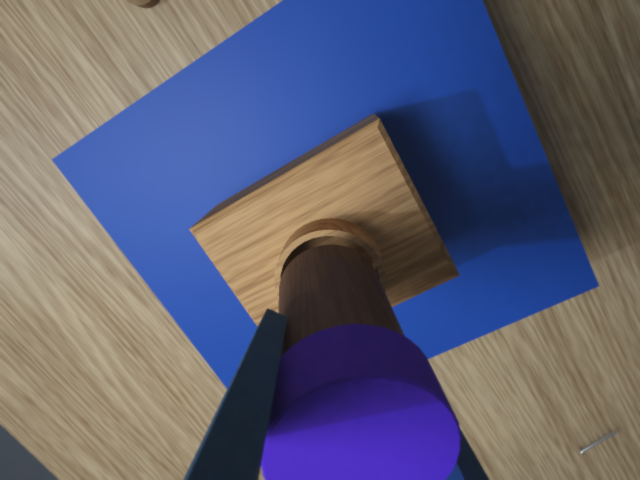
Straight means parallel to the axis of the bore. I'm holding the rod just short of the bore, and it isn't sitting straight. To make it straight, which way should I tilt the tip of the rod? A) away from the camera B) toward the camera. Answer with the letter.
A

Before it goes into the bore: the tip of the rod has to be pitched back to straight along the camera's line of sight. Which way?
Away from the lens

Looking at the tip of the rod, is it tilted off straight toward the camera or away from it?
Toward

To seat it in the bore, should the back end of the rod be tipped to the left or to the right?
left
